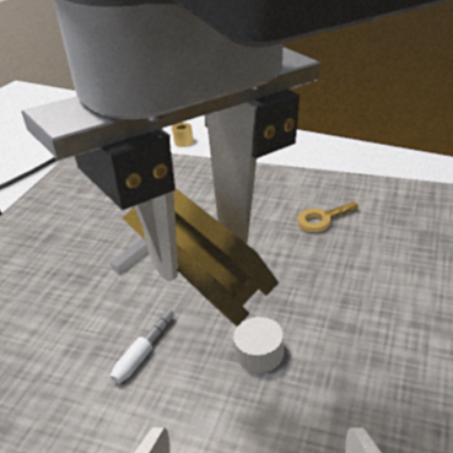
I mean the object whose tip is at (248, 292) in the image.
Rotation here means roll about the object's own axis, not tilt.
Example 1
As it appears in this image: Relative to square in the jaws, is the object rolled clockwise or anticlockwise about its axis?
Anticlockwise
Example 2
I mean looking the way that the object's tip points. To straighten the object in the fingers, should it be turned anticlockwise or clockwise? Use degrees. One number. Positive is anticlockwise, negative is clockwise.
29
